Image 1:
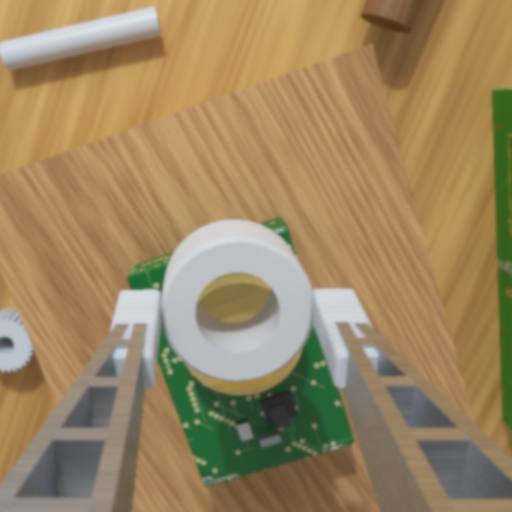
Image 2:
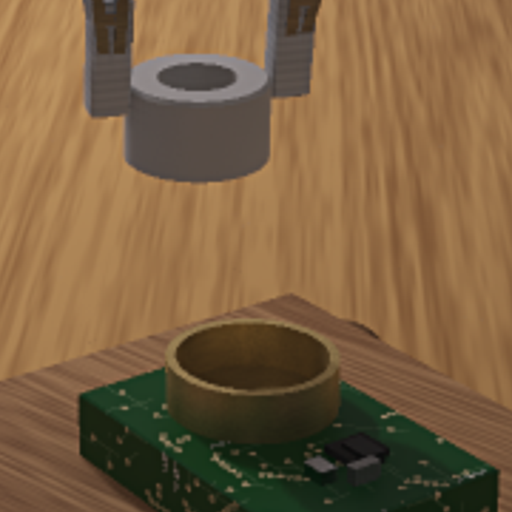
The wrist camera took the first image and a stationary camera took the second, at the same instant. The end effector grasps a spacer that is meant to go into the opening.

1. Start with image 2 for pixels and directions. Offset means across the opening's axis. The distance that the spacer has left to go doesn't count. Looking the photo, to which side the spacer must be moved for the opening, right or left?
Right
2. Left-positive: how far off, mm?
13.0 mm
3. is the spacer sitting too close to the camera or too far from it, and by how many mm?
too far from the camera, 23.8 mm
